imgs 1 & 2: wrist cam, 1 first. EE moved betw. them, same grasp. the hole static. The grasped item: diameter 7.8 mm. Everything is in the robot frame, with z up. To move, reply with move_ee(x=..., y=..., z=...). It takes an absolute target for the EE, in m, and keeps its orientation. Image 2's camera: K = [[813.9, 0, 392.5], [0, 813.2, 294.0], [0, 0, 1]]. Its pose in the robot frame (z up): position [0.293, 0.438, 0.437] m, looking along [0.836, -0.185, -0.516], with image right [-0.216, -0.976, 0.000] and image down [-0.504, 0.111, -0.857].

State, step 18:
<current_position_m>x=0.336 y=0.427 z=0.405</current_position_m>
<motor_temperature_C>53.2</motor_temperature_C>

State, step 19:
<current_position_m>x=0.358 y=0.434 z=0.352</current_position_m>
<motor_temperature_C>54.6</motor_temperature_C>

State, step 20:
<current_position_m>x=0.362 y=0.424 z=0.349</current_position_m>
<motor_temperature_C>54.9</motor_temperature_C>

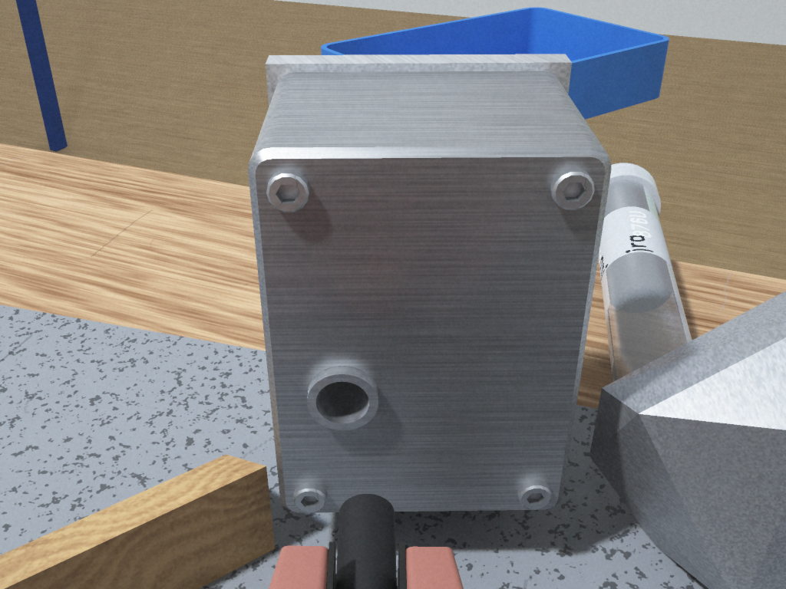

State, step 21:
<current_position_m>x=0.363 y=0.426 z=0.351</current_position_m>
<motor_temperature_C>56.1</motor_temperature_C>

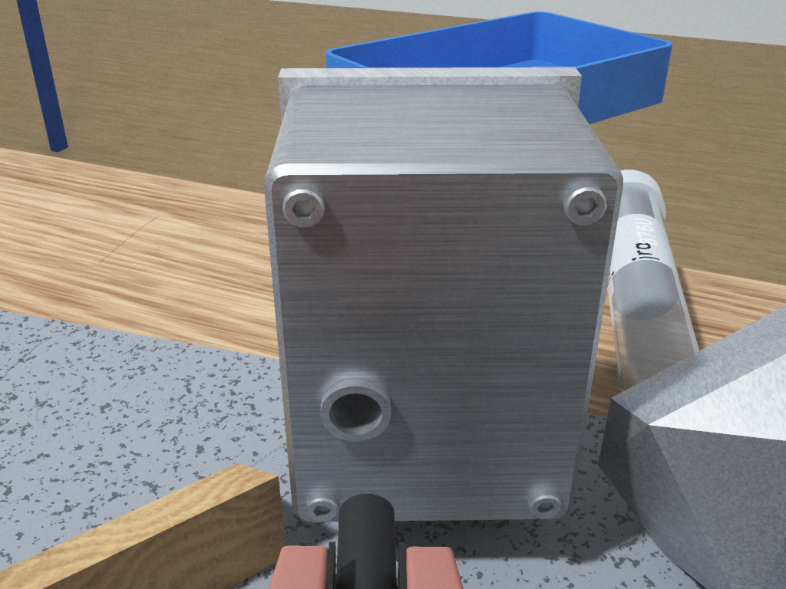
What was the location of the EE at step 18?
x=0.336 y=0.427 z=0.405
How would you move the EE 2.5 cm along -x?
move_ee(x=0.338, y=0.426, z=0.351)
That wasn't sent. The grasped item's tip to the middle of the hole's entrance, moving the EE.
move_ee(x=0.381, y=0.424, z=0.354)
